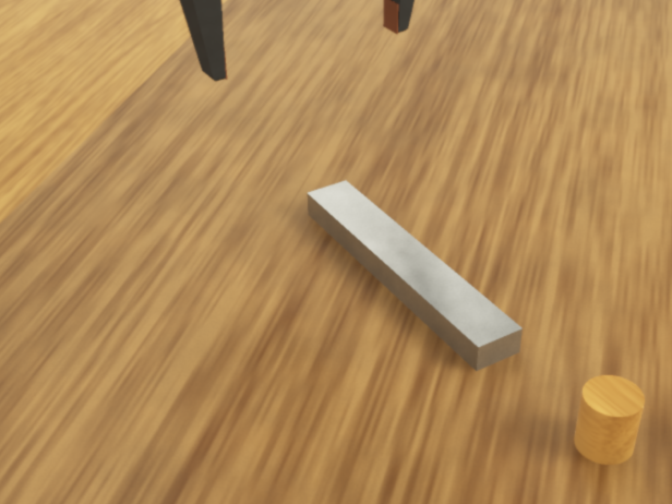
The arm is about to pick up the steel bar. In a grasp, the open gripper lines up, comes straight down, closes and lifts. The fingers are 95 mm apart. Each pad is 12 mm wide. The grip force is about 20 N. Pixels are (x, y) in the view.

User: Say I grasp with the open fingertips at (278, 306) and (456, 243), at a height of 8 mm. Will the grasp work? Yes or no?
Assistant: Yes
